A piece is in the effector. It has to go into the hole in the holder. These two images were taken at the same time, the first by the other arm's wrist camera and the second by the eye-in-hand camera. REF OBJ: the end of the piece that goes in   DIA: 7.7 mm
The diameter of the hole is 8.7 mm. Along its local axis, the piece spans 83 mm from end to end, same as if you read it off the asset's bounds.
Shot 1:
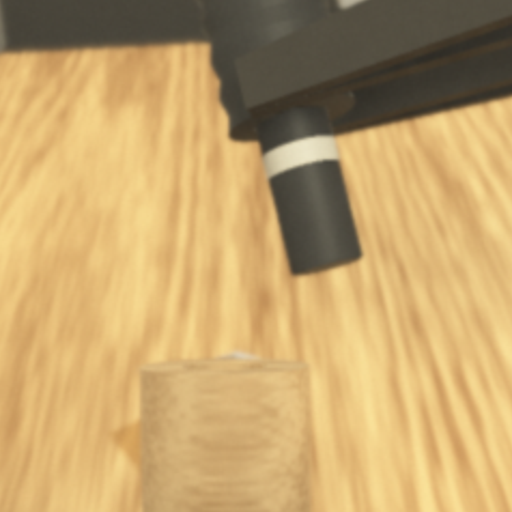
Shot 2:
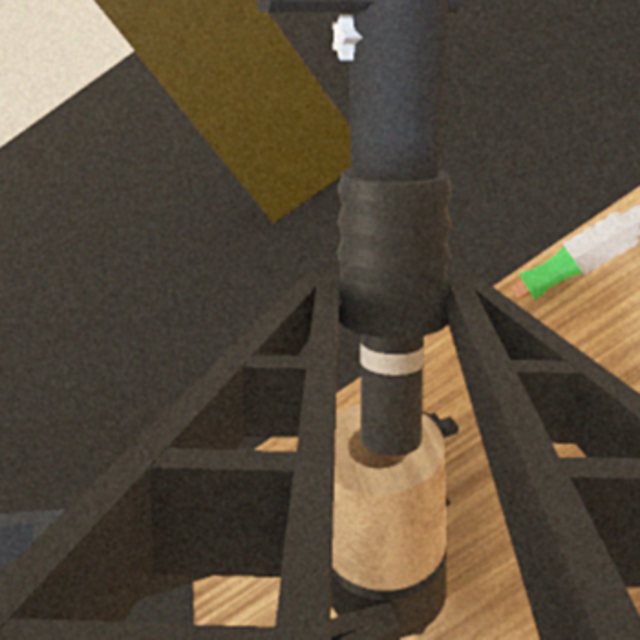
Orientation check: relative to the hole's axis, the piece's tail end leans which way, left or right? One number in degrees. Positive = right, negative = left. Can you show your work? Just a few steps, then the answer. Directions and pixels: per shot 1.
Tip at [327, 267]
20 mm back along its center line: [281, 82]
If it were straight, that would be at [327, 69]
The difference has a component of 44.9 px left
At about 9.8 px/mm, that's 44.9 / 9.8 = 4.6 mm
Its tail end leans asin(4.6 / 20) = 13° that way, so its tip points right
Final answer: -13
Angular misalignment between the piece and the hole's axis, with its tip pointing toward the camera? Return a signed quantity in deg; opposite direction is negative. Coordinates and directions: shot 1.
6
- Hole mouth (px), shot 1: [224, 365]
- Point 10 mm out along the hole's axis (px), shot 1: [223, 271]
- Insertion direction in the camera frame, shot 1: [0.02, 0.99, 0.11]
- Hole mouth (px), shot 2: [378, 444]
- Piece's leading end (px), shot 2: [391, 441]
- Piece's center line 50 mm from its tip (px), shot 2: [396, 37]
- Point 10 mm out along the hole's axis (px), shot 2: [375, 386]
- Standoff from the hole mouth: 10.2 mm
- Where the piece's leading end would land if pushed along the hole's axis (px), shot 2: [394, 504]
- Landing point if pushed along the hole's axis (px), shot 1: [327, 365]
